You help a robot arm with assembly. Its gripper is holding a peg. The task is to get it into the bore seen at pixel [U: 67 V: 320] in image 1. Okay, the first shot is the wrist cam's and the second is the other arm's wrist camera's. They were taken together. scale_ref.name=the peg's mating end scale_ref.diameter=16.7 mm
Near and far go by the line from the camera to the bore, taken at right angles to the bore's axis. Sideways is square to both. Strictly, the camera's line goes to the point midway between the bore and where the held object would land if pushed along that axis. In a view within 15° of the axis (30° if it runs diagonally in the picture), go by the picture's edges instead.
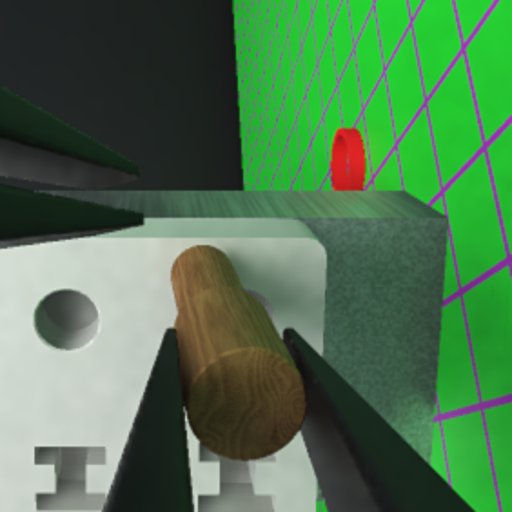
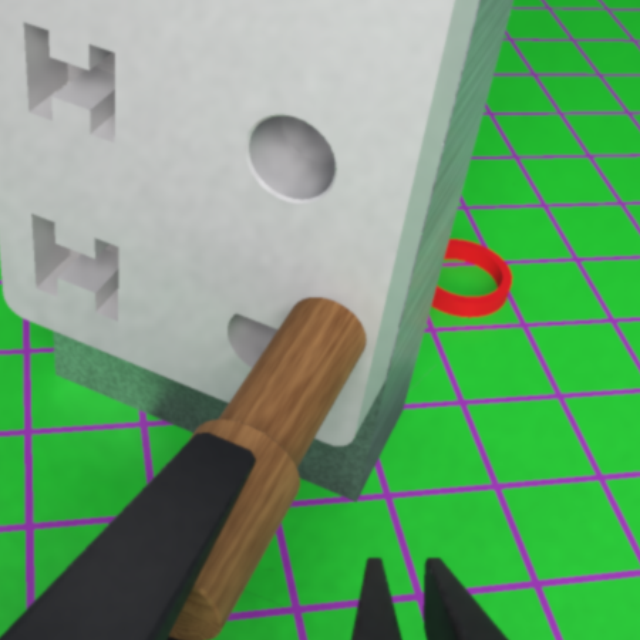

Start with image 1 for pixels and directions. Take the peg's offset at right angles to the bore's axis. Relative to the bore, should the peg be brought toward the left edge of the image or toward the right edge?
It should be brought toward the left edge.
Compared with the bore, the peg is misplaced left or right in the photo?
Right
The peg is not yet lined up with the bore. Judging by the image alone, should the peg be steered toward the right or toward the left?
Toward the left
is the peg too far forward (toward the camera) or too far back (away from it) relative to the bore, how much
too far forward, 15 mm
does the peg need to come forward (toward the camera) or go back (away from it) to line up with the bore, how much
back, 15 mm
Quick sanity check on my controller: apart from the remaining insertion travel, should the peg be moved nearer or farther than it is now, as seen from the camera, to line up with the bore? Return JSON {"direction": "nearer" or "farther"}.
{"direction": "farther"}
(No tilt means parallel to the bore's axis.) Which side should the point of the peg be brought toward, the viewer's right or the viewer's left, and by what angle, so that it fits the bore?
The viewer's right, 3°
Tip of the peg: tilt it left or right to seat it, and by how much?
Right by 3°
